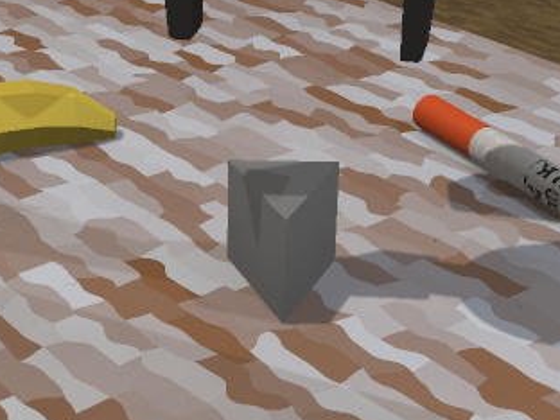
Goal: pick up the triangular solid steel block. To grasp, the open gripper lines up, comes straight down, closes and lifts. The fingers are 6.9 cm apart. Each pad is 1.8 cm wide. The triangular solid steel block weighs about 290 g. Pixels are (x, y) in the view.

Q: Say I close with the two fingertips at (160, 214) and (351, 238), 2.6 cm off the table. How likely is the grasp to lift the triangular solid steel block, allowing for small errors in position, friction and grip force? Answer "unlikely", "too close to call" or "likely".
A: likely
